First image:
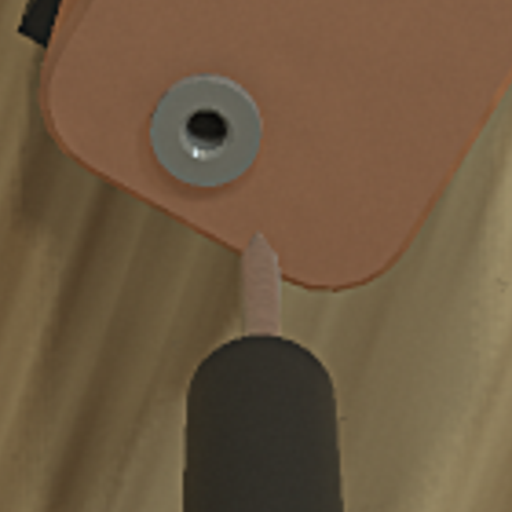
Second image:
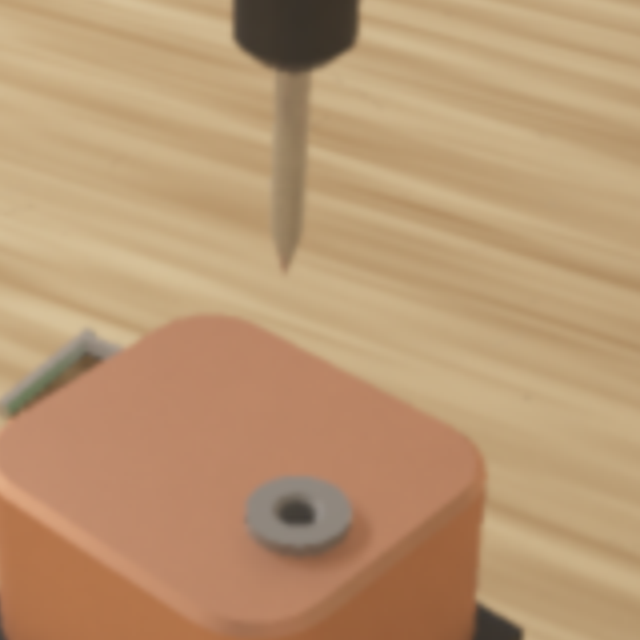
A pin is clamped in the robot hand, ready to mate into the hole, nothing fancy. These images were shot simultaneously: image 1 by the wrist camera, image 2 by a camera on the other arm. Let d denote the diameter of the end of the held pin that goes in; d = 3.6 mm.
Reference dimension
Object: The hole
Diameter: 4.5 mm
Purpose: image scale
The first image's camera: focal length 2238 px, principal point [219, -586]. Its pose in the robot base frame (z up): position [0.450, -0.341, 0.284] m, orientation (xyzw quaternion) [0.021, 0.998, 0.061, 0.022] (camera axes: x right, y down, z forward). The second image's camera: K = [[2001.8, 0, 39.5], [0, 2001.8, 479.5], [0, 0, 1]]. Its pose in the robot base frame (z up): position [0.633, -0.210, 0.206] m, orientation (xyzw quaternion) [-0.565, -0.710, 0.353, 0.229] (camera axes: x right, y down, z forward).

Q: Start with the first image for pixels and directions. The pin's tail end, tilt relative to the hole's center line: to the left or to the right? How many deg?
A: 2° right
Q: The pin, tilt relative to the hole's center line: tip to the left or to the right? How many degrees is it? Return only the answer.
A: 2° left
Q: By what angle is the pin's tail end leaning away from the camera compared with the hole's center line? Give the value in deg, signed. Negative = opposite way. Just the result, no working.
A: 1
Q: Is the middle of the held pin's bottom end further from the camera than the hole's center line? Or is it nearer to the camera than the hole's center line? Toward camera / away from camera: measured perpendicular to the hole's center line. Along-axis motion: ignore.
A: nearer
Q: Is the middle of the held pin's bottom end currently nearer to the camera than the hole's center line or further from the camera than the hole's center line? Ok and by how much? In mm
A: 3.4 mm nearer
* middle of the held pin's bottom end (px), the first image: [258, 233]
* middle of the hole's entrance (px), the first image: [205, 133]
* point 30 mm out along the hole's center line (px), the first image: [190, 275]
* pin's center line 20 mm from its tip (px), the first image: [260, 353]
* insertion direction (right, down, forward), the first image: [0.04, -0.12, 0.99]
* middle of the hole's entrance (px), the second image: [298, 509]
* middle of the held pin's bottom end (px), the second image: [284, 272]
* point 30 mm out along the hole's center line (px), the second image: [300, 289]
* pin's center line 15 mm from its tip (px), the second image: [290, 147]
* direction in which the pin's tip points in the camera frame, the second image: [0.04, 0.78, 0.63]
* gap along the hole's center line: 27.4 mm
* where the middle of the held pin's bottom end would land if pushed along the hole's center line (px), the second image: [283, 470]
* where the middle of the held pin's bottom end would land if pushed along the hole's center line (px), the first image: [264, 108]
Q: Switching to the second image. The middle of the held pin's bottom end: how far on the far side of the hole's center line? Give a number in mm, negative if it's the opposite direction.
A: 6.8
